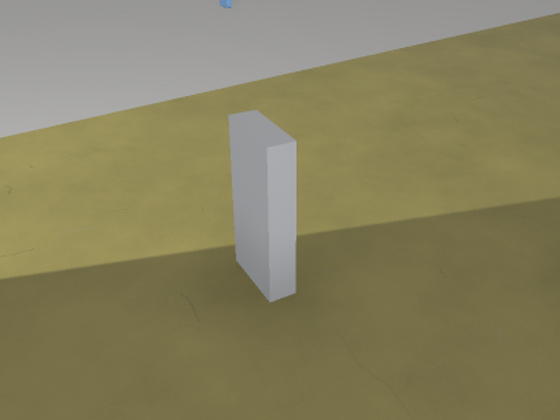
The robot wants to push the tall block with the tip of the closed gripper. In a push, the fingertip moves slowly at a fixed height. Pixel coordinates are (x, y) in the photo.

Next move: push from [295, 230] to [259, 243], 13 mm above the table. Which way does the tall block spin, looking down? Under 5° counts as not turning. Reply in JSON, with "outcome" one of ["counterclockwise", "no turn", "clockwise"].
{"outcome": "counterclockwise"}

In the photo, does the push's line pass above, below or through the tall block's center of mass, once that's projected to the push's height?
Above it

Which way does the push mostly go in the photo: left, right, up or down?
left
